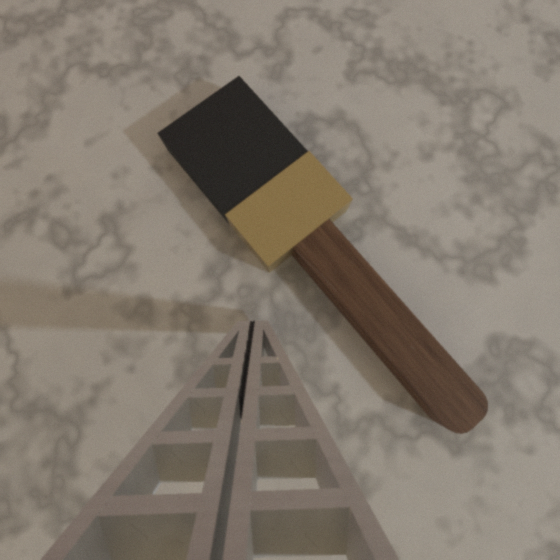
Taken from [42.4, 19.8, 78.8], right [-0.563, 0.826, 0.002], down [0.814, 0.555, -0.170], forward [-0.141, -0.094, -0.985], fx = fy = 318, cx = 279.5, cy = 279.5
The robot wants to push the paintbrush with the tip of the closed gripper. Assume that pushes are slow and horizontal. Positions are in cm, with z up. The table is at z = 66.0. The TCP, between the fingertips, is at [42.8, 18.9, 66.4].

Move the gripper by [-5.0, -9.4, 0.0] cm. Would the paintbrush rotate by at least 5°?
No

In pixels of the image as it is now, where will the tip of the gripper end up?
[142, 109]
